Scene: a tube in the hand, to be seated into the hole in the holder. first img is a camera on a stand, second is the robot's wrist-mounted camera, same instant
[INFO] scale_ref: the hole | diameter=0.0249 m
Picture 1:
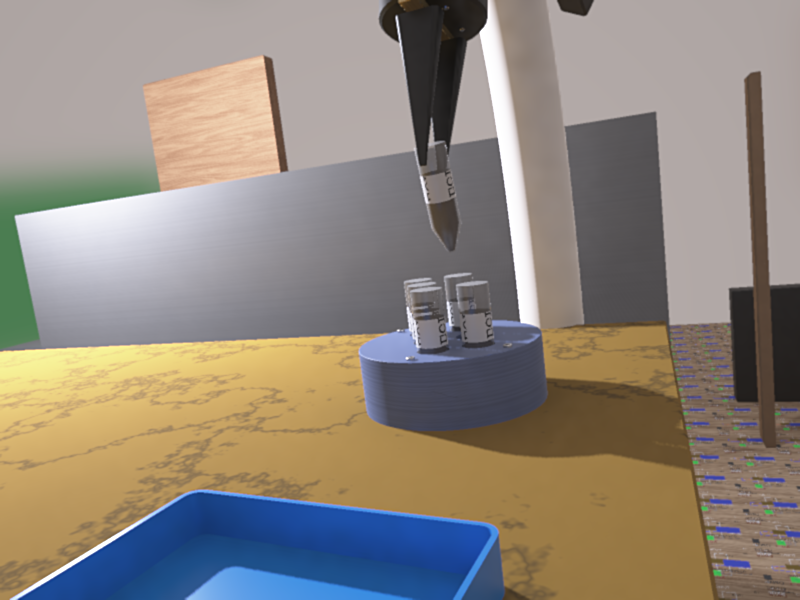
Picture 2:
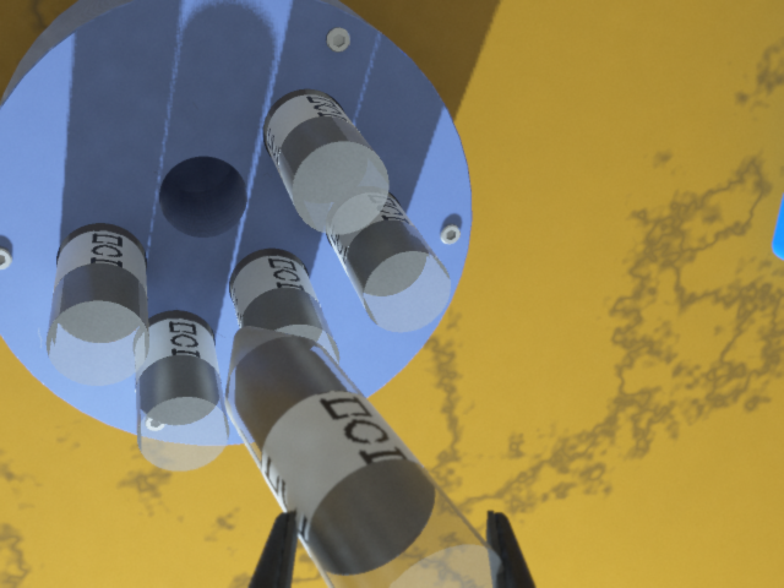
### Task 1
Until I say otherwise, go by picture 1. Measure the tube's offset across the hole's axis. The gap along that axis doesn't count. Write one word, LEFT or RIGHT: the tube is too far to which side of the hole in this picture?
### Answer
LEFT

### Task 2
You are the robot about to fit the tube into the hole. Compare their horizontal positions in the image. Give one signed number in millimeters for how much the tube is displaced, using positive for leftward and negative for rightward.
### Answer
+7.5 mm

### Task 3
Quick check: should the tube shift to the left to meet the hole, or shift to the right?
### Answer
It should shift to the right.

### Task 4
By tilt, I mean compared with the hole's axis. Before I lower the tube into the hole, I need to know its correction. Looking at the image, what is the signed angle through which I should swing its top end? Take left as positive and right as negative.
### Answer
-5°

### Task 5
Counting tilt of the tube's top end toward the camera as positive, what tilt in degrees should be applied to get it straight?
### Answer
-11°

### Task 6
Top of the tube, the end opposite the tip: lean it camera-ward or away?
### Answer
Away

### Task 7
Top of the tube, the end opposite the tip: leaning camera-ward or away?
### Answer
Camera-ward
